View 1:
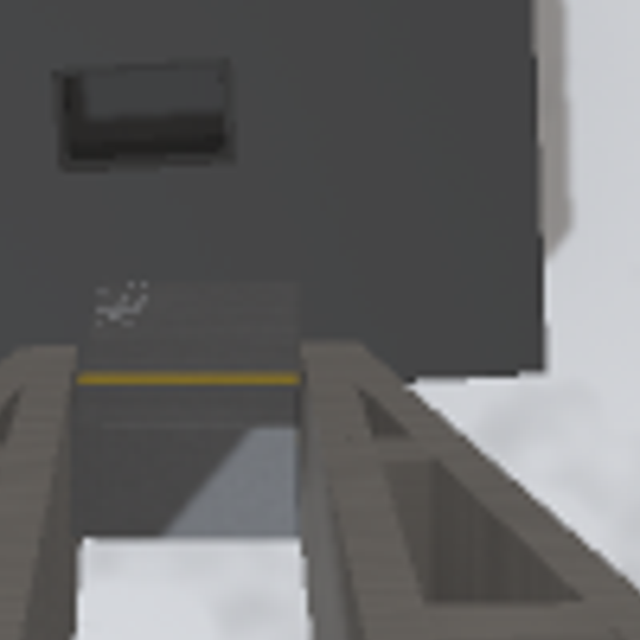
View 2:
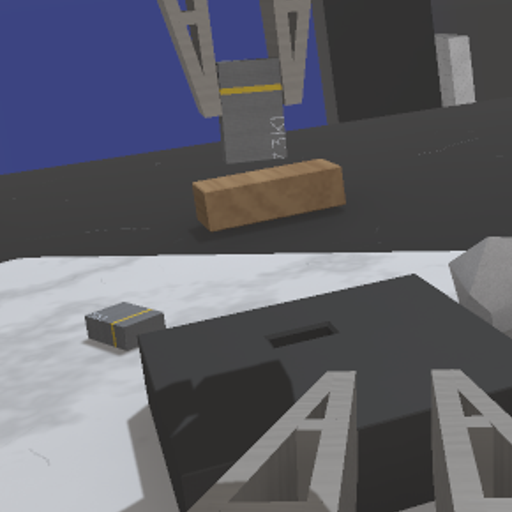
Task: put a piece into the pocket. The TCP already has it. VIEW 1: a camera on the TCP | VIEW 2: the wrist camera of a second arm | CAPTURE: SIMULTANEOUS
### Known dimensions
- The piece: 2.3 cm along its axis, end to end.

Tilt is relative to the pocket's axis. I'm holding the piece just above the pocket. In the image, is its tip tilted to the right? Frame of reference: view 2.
No
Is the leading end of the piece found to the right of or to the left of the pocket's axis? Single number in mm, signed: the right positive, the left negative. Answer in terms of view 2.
-5.1
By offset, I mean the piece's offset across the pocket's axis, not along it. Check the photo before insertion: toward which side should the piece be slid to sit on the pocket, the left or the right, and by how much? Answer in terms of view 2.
The right, 5.1 mm
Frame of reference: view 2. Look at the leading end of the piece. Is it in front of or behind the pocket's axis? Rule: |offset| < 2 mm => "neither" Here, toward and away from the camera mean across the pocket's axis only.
Behind
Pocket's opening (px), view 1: [145, 116]
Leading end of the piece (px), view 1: [201, 329]
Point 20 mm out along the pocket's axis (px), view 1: [141, 183]
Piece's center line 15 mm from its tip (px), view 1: [190, 422]
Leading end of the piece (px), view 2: [254, 159]
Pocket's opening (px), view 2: [301, 334]
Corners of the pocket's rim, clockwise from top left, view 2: [267, 336], [326, 322], [335, 332], [275, 346]
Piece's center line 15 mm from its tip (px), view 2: [249, 95]
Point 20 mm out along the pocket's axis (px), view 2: [290, 254]
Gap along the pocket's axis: 43.4 mm
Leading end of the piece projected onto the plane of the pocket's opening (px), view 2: [280, 334]
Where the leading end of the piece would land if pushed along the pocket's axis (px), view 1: [195, 152]
